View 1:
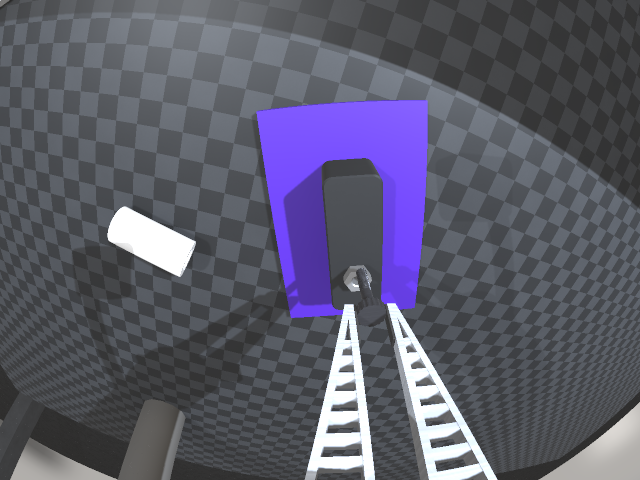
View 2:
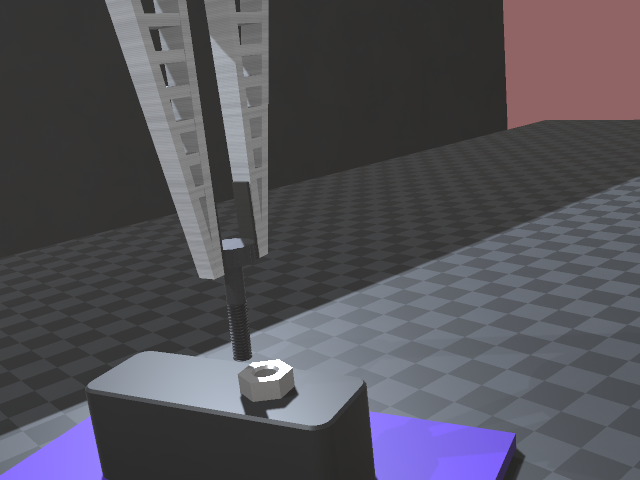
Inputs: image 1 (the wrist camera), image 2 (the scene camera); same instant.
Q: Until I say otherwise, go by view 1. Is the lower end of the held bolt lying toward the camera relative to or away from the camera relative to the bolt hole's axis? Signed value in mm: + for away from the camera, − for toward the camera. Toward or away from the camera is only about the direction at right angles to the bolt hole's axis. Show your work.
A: View 1: tip at [361, 272], bolt hole at [358, 281]
View 2: tip at [242, 357], bolt hole at [265, 370]
Let g be the gap along the axis, d the offset away from view 1's camera, and s the offset to the right in view 1
s ≈ 2.7 mm
In view 1 it looks -5.0 mm out along the axis: 0.62 g + 0.79 d - 0.01 s = -5.0
In view 2 it looks 4.9 mm out along the axis: 0.91 g - 0.19 d + 0.37 s = 4.9
Solving: g = 2.6 mm, d = -8.3 mm
So: -8.3
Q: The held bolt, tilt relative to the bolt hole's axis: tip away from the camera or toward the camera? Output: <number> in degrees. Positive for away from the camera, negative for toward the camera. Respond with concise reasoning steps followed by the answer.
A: If it were straight, the held bolt would be seen about 36° from end-on
It's seen about 37° from end-on
Its tail end leans 37 - 36 = 1° away from the camera, so its tip points toward the camera
So: -1
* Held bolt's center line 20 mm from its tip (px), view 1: [366, 295]
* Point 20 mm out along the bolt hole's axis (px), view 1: [361, 304]
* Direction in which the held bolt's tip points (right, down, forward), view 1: [-0.04, -0.51, 0.86]
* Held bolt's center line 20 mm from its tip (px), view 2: [235, 294]
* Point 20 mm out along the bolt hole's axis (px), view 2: [256, 307]
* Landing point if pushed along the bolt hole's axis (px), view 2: [243, 365]
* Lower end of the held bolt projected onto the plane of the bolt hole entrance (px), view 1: [360, 269]
